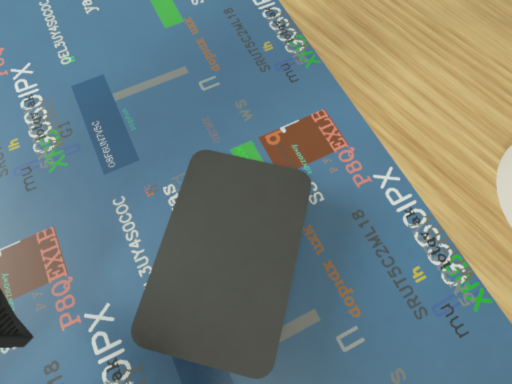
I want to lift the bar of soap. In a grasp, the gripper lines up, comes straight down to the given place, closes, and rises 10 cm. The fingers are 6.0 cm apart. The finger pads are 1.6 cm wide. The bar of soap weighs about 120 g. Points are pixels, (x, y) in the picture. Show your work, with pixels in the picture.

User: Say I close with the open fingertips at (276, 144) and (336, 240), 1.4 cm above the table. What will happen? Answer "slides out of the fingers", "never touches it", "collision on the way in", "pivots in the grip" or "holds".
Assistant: Way in: clear.
The fingers overlap it by 1.3 cm from their tips.
They meet a corner or a slope.
That's too steep for friction to hold.
Answer: slides out of the fingers
